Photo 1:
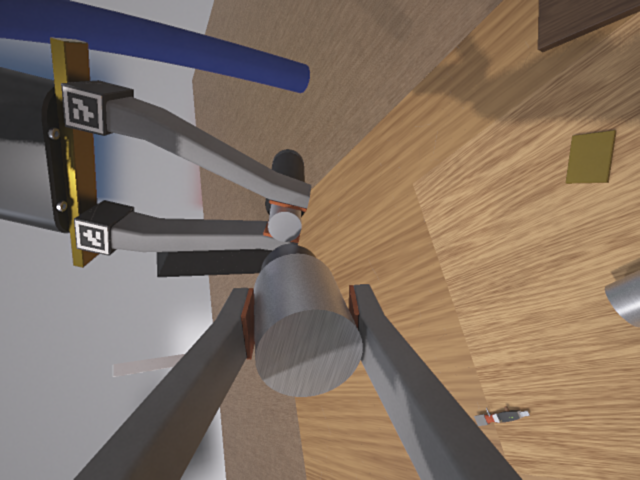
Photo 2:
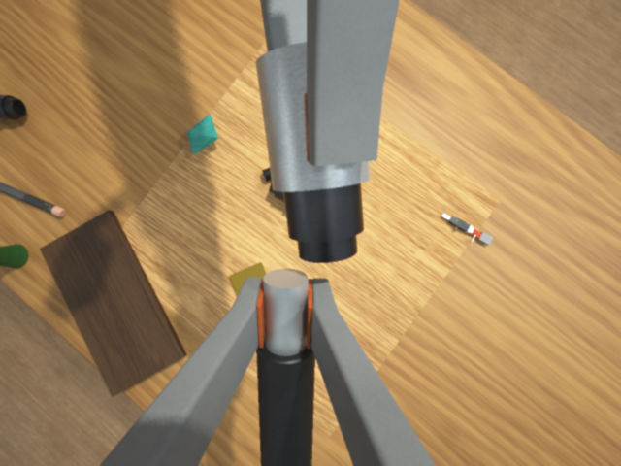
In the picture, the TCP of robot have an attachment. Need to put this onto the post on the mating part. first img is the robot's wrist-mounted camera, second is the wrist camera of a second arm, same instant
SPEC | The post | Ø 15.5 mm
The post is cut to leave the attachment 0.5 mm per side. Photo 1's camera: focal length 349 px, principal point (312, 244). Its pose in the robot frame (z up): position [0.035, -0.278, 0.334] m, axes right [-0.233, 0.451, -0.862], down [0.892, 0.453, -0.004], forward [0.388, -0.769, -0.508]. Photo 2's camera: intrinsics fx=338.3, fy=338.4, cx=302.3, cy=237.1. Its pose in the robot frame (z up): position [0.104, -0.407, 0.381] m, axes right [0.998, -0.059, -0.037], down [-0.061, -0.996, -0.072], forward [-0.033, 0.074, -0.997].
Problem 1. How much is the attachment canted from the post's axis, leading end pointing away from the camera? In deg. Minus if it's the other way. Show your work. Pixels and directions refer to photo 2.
If it were straight, the attachment would be seen about 68° from end-on
It's seen about 73° from end-on
Its tail end leans 73 - 68 = 5° away from the camera, so its leading end points towards the camera
Final answer: -5

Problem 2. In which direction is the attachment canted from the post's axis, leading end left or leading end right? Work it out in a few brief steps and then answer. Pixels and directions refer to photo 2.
Leading end at (328, 253)
20 mm back along its center line: (322, 197)
If it were straight, that would be at (330, 198)
The difference has a component of 7.6 px left
At about 2.97 px/mm, that's 7.6 / 2.97 = 2.6 mm
Its tail end leans asin(2.6 / 20) = 7° that way, so its leading end points right
Final answer: Right

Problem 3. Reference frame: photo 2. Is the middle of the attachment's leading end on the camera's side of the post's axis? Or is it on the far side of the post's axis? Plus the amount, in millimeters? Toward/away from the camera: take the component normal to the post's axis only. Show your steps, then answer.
Photo 2: leading end at (328, 253), post at (285, 277)
Photo 1: leading end at (288, 264), post at (284, 227)
Let g be the gap along the axis, d the offset away from photo 2's camera, and s the offset to the right in photo 2
s ≈ 14.7 mm
In photo 2 it looks 8.4 mm out along the axis: 0.9 g + 0.44 d - 0.03 s = 8.4
In photo 1 it looks 2.8 mm across the axis (right is positive): 0.99 d - 0.16 s = 2.8
Solving: g = 7.3 mm, d = 5.2 mm
Final answer: Far side, 5.2 mm

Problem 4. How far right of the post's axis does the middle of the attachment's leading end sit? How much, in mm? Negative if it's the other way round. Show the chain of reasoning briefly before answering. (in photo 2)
Leading end at (328, 253), post at (285, 277)
Gap along the axis ≈ 7.3 mm
Pushed straight on, it lands at (327, 272)
Its miss has a component of 41.4 px right
Scale that way ≈ 2.82 px/mm
Offset = 41.4 / 2.82 = 14.7 mm
Final answer: 14.7
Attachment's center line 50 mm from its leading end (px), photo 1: (303, 328)
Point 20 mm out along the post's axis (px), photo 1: (283, 248)
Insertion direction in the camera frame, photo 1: [-0.04, -0.48, 0.87]
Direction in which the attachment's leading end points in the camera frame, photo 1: [-0.16, -0.39, 0.91]
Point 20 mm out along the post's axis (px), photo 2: (285, 222)
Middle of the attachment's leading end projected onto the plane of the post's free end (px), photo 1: (289, 255)

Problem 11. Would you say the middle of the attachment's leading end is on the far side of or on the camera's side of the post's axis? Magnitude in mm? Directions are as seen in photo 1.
Far side, 15.4 mm

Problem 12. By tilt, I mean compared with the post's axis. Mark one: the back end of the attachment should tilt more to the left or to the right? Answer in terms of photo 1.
left

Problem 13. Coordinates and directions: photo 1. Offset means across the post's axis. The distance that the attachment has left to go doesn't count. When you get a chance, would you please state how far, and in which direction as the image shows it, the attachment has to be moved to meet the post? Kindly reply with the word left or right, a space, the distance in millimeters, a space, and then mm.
left 2.5 mm

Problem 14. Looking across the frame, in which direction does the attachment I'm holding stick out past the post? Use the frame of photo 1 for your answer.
To the right.
